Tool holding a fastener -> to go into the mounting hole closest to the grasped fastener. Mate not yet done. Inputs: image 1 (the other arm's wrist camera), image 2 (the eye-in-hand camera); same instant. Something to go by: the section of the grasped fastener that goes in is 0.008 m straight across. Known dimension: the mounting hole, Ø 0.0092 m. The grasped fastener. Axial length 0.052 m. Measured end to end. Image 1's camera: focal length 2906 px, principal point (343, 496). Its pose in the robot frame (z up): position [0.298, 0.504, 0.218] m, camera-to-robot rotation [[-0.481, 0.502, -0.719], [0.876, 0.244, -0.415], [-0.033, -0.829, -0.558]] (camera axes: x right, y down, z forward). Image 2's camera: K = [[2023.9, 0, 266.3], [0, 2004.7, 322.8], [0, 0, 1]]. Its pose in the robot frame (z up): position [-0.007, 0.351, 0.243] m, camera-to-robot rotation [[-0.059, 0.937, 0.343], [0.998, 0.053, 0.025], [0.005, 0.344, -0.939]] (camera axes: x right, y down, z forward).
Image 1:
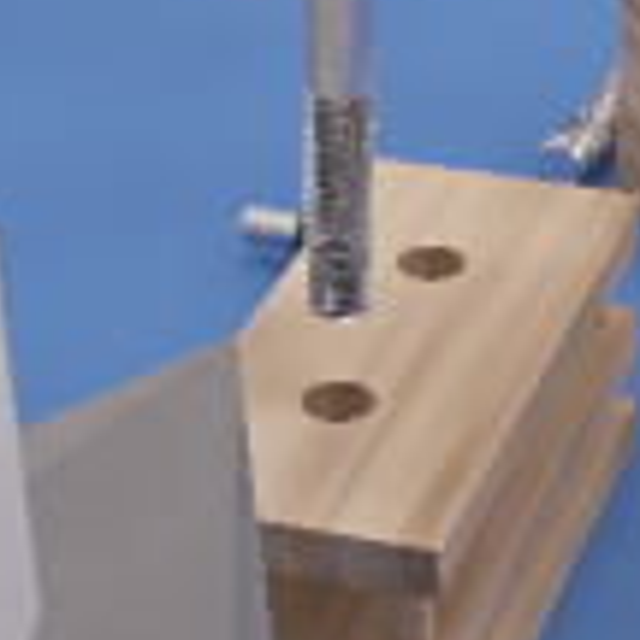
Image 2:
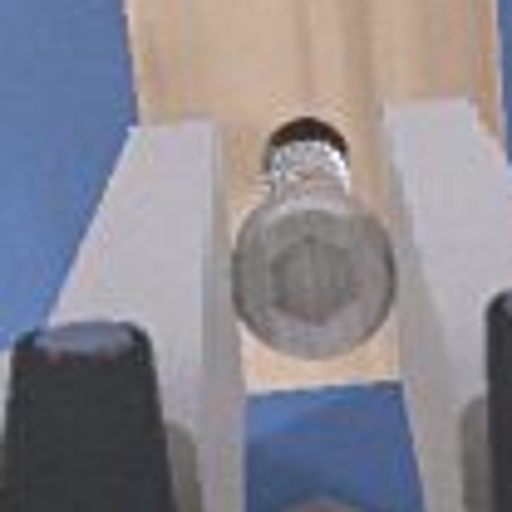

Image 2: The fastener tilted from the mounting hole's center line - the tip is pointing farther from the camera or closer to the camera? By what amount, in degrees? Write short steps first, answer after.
If it were straight, the fastener would be seen about 16° from end-on
It's seen about 8° from end-on
Its back end leans 16 - 8 = 8° closer to the camera, so its tip points farther from the camera
=> Farther, 8 deg
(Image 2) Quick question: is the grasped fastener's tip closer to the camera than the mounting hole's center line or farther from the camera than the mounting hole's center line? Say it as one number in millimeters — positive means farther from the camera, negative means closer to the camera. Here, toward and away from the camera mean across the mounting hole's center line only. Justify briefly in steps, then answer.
Image 2: tip at (306, 178), mounting hole at (306, 159)
Image 1: tip at (337, 309), mounting hole at (338, 401)
Let g be the gap along the axis, d the offset away from image 2's camera, and s the offset to the right in image 2
s ≈ -0.2 mm
In image 2 it looks 1.9 mm out along the axis: 0.27 g + 0.96 d = 1.9
In image 1 it looks 10.6 mm out along the axis: 0.85 g - 0.49 d - 0.19 s = 10.6
Solving: g = 11.7 mm, d = -1.3 mm
=> -1.3
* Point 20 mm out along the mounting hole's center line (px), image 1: (332, 252)
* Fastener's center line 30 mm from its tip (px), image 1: (340, 61)
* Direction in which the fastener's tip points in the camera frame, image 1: [-0.01, 0.89, 0.45]
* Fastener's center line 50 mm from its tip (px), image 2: (313, 275)
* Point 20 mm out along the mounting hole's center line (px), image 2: (311, 215)
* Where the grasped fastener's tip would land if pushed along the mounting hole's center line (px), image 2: (303, 147)
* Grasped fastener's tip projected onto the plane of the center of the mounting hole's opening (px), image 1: (341, 395)
